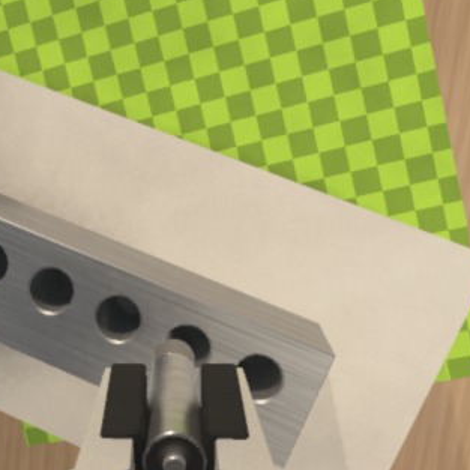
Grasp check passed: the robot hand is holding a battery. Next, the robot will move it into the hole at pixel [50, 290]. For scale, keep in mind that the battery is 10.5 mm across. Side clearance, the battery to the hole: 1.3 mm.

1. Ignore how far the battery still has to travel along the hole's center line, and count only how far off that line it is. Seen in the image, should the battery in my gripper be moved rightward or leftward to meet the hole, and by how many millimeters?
Leftward, 37 mm
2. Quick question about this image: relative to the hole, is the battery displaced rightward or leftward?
It's displaced rightward.
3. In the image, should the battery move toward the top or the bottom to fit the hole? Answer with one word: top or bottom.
top
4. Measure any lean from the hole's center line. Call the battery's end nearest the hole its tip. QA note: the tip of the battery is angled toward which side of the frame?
Left
